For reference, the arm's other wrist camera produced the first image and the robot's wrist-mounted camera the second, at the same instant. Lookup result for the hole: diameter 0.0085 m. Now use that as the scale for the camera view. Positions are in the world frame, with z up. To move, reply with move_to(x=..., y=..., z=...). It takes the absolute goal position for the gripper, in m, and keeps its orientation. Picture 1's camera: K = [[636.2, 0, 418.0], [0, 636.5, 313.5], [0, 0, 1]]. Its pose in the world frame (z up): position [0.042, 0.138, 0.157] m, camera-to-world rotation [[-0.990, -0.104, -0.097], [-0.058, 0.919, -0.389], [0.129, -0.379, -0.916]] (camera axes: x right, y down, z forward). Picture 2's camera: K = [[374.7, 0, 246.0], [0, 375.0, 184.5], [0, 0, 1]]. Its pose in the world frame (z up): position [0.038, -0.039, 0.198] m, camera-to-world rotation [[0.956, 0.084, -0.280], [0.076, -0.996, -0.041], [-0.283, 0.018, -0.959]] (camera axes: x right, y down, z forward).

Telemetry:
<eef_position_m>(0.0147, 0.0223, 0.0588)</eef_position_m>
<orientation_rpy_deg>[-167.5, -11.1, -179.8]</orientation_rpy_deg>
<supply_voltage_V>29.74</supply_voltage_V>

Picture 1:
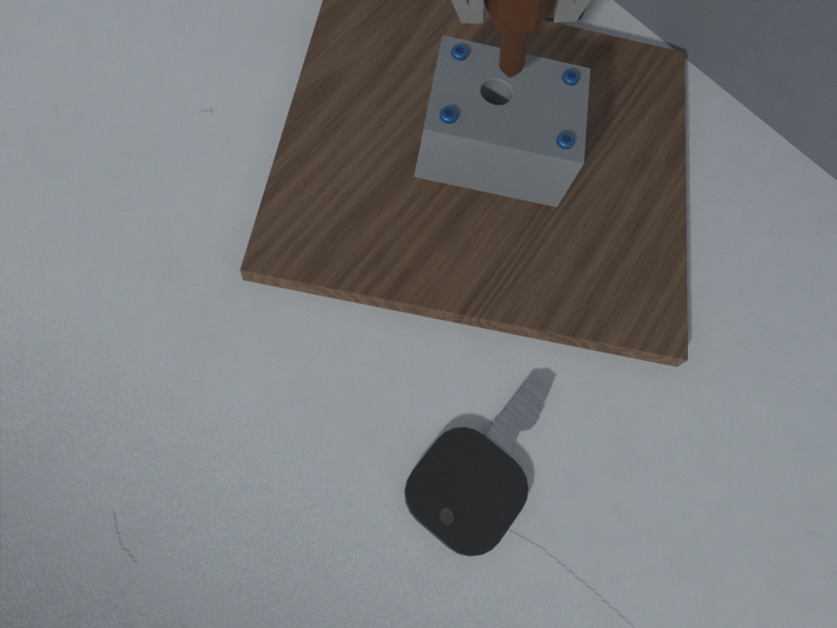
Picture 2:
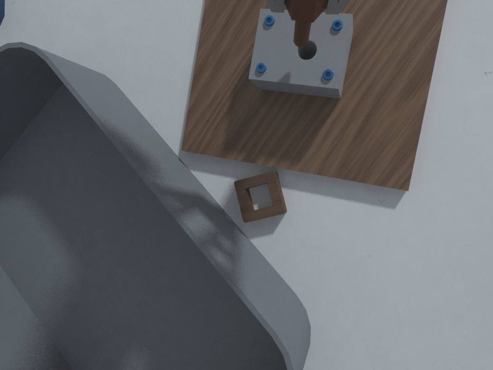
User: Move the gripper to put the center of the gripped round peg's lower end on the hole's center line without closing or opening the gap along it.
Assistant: move_to(x=0.0166, y=0.0224, z=0.0588)
